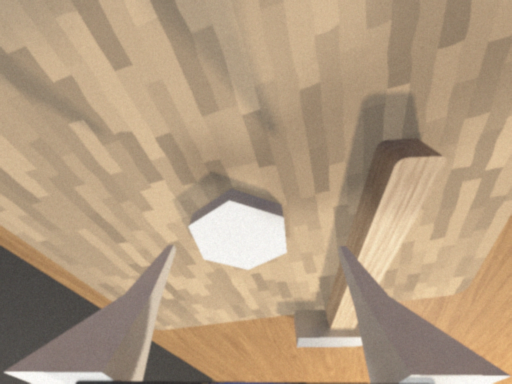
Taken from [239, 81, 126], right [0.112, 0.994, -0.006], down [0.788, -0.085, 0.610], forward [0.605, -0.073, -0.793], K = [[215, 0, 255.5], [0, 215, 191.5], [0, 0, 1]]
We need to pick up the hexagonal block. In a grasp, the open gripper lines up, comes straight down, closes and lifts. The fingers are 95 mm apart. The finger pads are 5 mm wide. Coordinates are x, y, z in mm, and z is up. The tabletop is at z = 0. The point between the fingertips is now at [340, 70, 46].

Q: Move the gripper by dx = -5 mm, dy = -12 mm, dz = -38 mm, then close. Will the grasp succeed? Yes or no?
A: No
